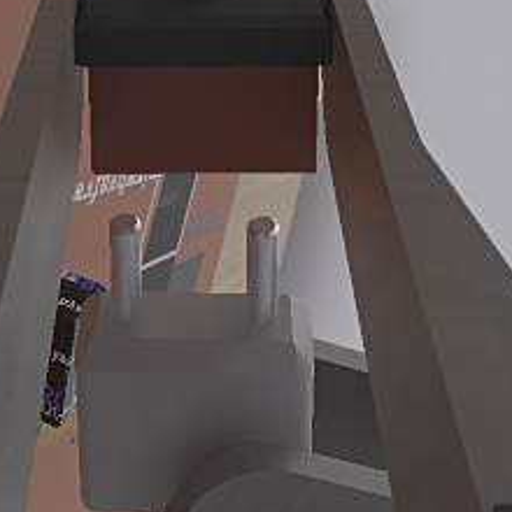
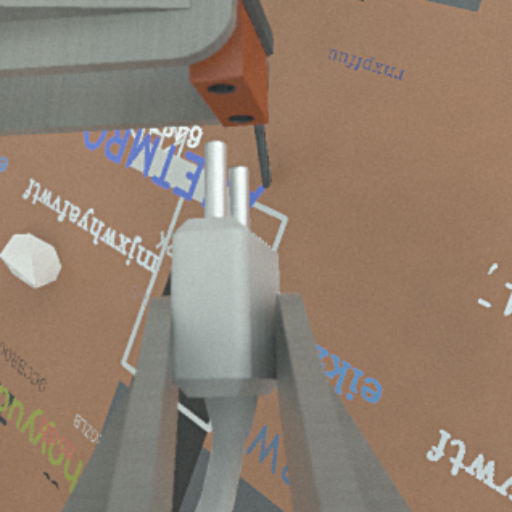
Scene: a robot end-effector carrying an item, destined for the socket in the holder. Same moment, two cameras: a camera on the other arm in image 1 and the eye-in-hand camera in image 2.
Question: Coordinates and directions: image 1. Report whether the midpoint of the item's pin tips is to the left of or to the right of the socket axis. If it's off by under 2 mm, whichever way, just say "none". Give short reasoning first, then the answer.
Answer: Leading end at (193, 223), socket at (203, 150)
Gap along the axis ≈ 10.6 mm
Pushed straight in, it lands at (193, 157)
Its miss has a component of 9.8 px to the left
Scale that way ≈ 7.4 px/mm
Offset = 9.8 / 7.4 = 1.3 mm
So: none
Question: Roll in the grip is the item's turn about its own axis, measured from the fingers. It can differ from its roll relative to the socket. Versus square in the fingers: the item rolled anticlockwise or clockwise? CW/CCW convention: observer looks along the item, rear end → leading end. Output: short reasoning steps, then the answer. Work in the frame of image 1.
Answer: Across its leading end, its midline runs from (109, 221) to (278, 224)
Square in the fingers, that would run from (110, 236) to (274, 209)
So it's rolled about 15° anticlockwise
So: Anticlockwise
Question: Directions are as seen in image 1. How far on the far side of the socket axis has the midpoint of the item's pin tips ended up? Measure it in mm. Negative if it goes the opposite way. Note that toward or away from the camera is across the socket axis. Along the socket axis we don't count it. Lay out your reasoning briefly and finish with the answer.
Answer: Image 1: leading end at (193, 223), socket at (203, 150)
Image 2: leading end at (227, 156), socket at (231, 104)
Let g be the gap along the axis, d the offset away from image 1's camera, and s the offset to the right in image 1
s ≈ -1.3 mm
In image 1 it looks 9.4 mm out along the axis: 0.8 g - 0.6 d = 9.4
In image 2 it looks -1.1 mm across the axis (right is positive): 0.98 d - 0.21 s = -1.1
Solving: g = 10.7 mm, d = -1.4 mm
So: -1.4
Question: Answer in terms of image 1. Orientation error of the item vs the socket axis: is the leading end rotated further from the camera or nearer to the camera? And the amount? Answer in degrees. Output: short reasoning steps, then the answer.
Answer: Leading end at (193, 223)
30 mm back along its center line: (195, 396)
If it were straight, that would be at (195, 396)
The difference has a component of 0.0 px nearer to the camera
At about 5.8 px/mm, that's 0.0 / 5.8 = 0.0 mm
Its rear end leans asin(0.0 / 30) = 0° that way
So: 0°
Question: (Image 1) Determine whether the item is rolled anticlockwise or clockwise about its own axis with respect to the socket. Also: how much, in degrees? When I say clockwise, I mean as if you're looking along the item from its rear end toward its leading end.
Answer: Anticlockwise, 2°
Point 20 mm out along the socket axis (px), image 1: (203, 272)
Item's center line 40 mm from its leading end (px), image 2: (230, 359)
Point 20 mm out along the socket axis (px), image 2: (233, 198)
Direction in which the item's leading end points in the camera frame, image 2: [-0.01, -0.94, 0.34]
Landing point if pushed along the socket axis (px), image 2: (226, 107)
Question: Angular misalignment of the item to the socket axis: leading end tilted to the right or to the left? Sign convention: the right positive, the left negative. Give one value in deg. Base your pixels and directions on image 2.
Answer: 0
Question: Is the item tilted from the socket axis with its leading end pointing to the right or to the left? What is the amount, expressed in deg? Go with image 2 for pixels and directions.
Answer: 0°
